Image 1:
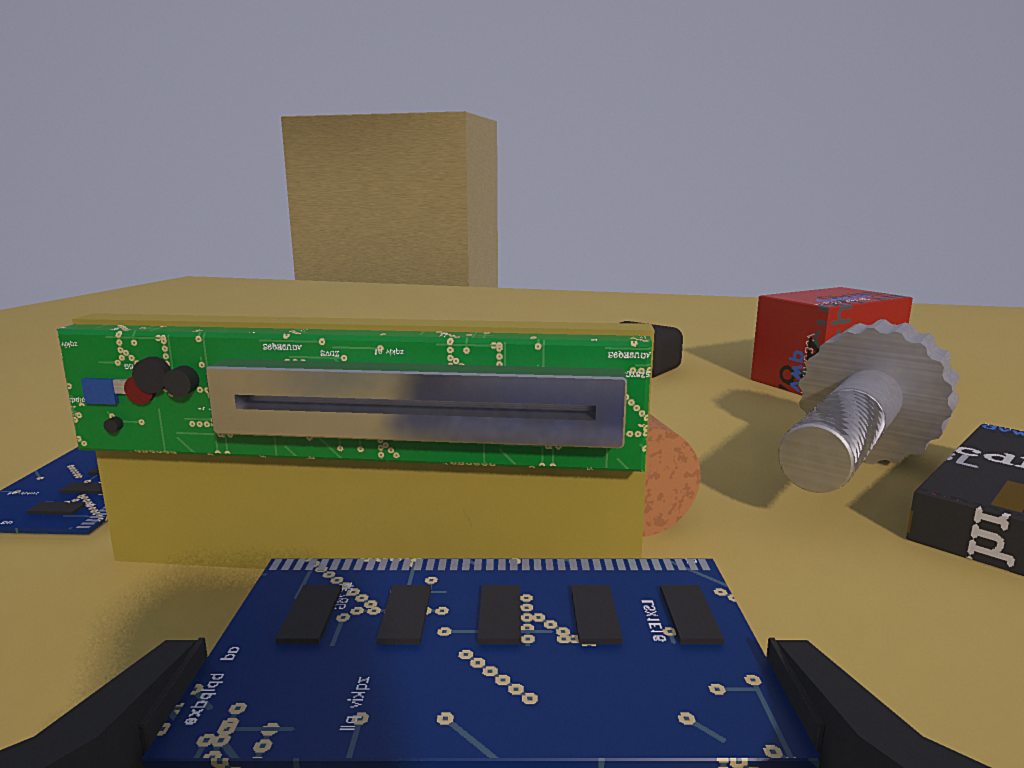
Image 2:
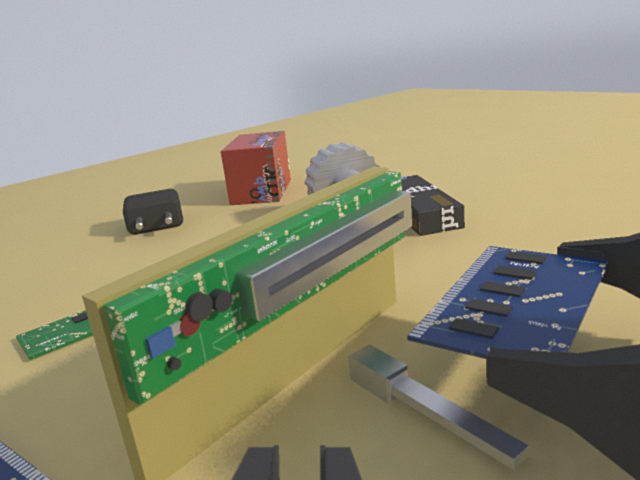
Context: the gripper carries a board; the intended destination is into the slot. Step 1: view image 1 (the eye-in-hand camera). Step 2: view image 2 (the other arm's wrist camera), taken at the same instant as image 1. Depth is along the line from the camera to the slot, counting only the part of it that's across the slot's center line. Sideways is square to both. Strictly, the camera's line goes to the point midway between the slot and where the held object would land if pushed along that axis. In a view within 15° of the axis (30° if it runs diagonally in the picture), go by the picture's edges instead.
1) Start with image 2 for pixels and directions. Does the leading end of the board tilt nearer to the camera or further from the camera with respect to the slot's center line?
Nearer
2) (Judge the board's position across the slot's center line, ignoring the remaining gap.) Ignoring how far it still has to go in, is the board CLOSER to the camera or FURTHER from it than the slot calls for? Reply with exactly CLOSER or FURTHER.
FURTHER
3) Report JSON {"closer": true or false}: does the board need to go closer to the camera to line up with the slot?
{"closer": true}
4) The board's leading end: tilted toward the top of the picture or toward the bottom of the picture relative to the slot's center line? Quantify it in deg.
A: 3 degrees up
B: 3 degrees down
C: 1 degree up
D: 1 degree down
B
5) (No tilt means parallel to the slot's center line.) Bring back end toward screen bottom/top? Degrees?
Toward screen bottom, 3°
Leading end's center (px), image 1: [492, 562]
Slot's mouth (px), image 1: [410, 407]
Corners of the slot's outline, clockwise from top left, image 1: [234, 394], [595, 405], [595, 420], [236, 409]
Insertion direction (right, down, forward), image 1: [0.10, -0.28, 0.96]
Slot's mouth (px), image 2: [345, 247]
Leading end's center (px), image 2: [453, 286]
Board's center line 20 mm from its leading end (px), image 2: [510, 296]
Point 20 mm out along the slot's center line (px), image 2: [393, 257]
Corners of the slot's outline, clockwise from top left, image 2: [268, 287], [403, 210], [403, 217], [269, 296]
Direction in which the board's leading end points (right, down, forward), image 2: [-0.82, -0.12, 0.56]
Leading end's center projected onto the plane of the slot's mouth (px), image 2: [381, 269]
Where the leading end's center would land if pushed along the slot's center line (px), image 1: [510, 487]
